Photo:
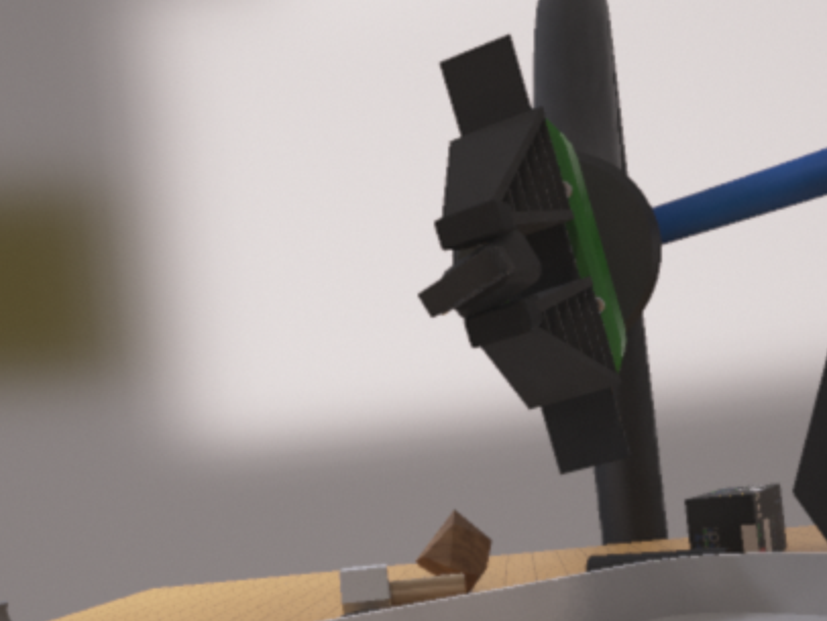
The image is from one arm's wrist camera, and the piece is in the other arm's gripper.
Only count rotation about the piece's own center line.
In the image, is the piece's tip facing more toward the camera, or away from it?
Toward
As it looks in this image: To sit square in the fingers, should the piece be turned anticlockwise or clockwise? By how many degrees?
15° clockwise
